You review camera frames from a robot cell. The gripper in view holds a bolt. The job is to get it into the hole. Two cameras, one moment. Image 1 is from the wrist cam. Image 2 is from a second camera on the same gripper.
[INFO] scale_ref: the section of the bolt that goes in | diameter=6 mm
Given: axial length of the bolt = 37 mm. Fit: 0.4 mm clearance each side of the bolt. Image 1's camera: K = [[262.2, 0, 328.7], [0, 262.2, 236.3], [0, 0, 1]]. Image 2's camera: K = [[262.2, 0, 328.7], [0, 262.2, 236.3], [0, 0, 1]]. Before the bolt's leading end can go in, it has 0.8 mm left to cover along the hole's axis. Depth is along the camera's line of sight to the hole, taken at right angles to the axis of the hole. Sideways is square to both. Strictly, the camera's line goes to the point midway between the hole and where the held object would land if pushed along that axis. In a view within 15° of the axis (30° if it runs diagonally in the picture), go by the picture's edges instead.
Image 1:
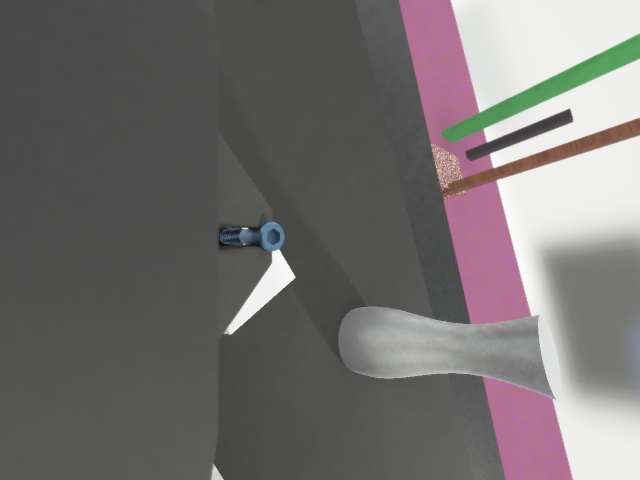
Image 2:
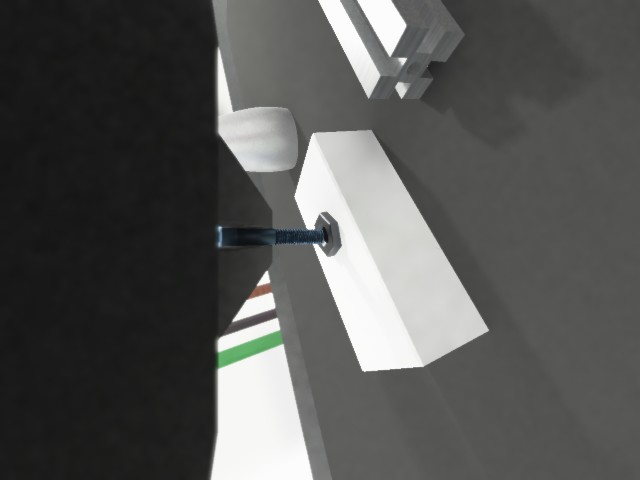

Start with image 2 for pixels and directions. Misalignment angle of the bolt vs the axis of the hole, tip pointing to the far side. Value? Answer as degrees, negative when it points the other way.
2

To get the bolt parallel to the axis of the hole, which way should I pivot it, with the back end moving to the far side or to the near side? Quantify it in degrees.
Far side, 2 degrees
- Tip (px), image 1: (226, 236)
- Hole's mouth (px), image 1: (225, 238)
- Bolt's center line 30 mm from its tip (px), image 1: (262, 236)
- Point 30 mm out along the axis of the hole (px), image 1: (262, 219)
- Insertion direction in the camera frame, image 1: [-0.69, 0.21, 0.70]
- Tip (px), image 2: (321, 236)
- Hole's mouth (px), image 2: (322, 235)
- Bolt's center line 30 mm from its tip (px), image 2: (240, 236)
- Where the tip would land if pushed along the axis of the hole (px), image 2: (323, 236)
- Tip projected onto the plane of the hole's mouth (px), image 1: (225, 237)

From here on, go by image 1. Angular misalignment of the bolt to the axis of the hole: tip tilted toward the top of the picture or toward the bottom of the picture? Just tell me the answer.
Up

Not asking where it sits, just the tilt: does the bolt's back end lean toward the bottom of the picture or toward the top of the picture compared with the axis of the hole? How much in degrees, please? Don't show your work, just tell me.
Down, 10 degrees
